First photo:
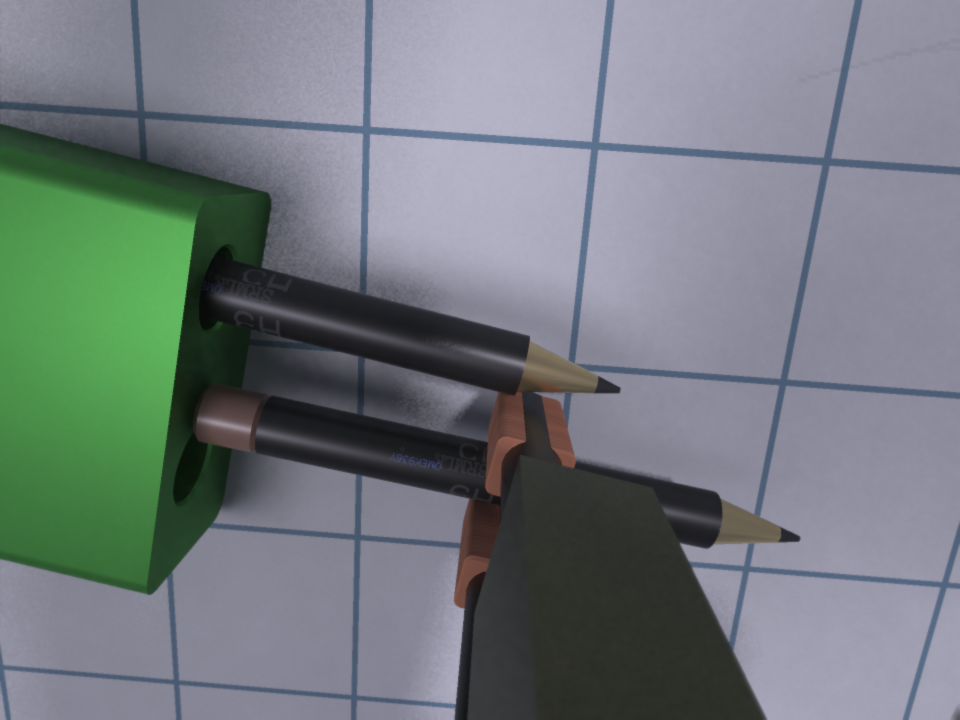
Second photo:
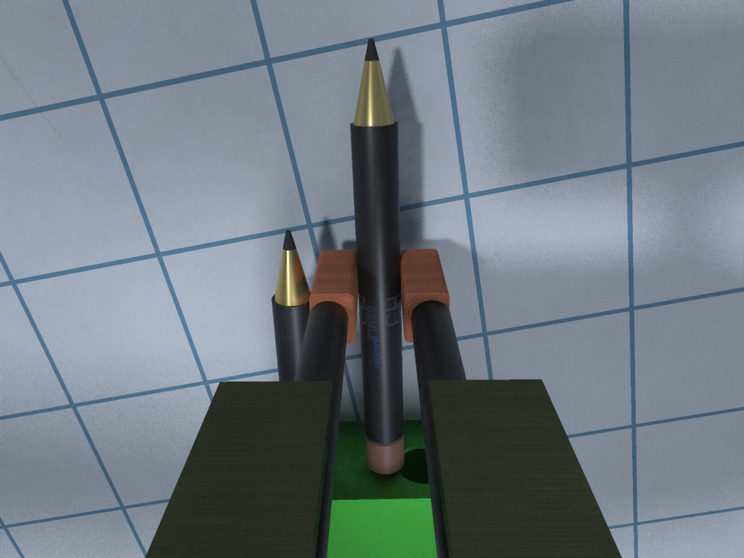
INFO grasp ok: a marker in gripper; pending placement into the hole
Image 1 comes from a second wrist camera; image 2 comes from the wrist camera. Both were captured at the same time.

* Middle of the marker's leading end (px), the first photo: (203, 411)
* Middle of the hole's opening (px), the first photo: (194, 464)
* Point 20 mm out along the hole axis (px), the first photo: (295, 488)
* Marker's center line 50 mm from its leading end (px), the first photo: (463, 466)
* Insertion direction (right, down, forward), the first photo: [-0.97, -0.25, -0.03]
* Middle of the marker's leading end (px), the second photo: (385, 463)
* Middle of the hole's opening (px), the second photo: (423, 463)
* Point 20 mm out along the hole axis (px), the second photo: (424, 408)
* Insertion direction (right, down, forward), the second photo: [0.01, 0.91, 0.41]
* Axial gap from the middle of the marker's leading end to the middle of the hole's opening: 0 mm
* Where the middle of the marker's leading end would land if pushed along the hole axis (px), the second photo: (385, 464)
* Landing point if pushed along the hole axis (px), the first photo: (201, 410)

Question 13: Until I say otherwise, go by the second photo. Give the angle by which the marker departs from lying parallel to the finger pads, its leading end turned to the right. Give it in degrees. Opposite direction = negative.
1

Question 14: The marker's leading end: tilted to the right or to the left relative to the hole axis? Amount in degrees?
Right, 1°

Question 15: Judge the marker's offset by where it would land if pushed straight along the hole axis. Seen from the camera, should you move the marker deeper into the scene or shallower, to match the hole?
Deeper

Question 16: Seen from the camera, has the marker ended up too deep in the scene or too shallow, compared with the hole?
Too shallow

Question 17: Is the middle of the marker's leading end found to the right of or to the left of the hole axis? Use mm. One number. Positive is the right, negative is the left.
-11

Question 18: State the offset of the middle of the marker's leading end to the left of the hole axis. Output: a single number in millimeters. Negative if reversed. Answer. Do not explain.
11

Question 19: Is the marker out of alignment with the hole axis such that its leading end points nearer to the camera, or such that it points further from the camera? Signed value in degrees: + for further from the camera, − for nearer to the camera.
-2

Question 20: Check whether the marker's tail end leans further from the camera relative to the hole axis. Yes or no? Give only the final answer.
Yes

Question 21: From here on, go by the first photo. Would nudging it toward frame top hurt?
Yes

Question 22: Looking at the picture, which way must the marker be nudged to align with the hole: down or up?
Down
